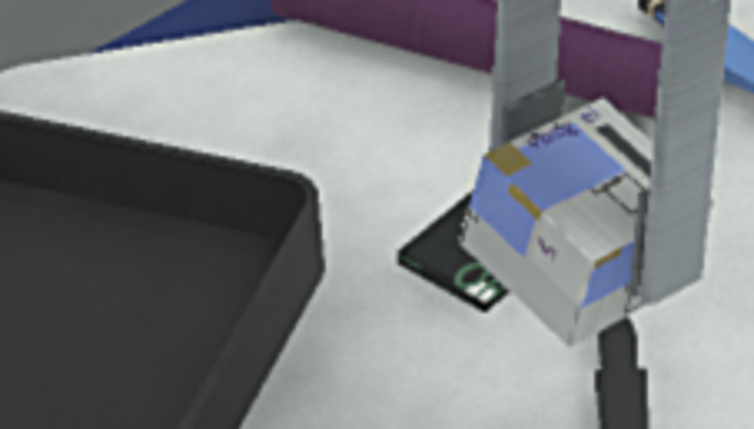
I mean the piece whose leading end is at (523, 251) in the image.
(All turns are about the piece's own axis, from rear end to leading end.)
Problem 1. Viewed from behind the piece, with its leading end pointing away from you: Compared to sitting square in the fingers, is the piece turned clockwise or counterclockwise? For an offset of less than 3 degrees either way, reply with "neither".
Counterclockwise
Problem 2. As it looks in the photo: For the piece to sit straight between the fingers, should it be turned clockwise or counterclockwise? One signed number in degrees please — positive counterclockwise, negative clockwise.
12
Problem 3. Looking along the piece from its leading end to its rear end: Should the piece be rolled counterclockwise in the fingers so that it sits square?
Yes
